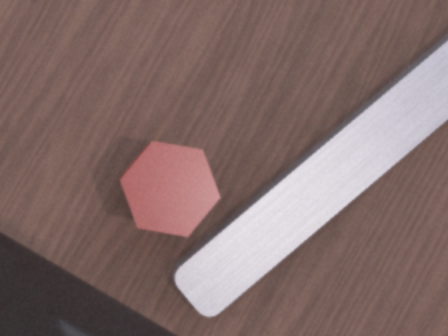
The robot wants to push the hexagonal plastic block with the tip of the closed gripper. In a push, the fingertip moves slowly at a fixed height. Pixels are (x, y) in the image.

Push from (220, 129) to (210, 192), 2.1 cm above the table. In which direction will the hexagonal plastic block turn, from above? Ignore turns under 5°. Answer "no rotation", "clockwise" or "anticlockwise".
clockwise
